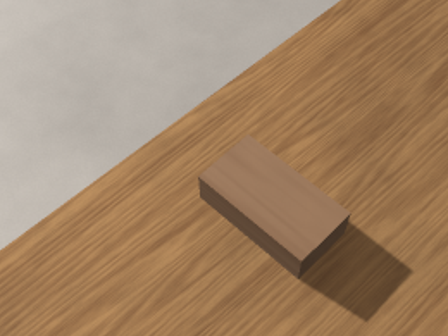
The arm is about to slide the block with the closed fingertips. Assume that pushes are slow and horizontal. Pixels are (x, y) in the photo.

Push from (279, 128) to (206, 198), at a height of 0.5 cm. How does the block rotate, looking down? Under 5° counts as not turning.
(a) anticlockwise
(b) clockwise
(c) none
a
